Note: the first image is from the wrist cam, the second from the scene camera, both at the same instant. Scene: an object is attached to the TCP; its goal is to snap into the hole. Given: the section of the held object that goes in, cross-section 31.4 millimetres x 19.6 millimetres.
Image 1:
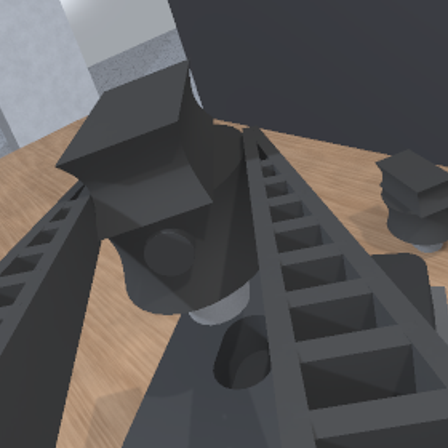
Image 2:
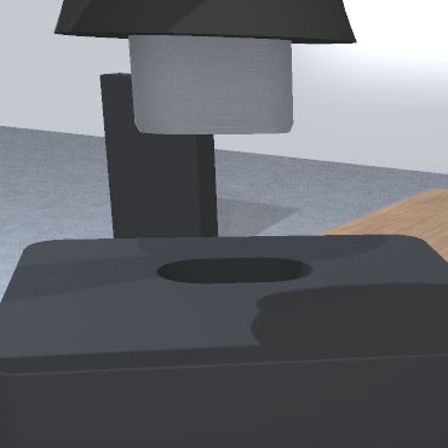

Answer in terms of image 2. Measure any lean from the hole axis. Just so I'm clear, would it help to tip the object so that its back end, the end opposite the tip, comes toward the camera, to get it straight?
Yes
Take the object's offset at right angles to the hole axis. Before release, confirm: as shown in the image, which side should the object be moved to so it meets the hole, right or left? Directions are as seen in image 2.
Right
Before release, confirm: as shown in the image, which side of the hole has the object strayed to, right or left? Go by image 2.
Left
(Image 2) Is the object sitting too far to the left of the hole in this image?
Yes
